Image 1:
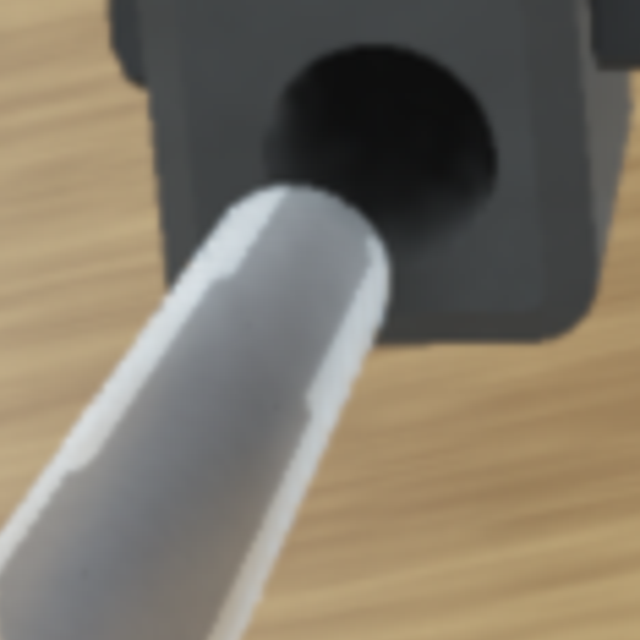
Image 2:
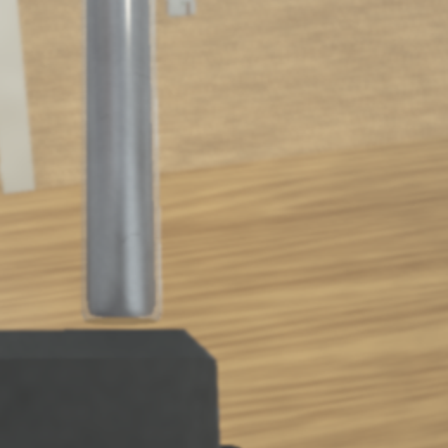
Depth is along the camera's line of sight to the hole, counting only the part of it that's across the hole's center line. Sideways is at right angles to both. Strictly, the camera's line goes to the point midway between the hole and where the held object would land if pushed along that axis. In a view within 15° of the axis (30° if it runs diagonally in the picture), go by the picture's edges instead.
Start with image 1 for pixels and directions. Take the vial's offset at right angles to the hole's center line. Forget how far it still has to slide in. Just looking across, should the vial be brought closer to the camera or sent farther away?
closer
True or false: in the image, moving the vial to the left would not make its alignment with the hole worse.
False
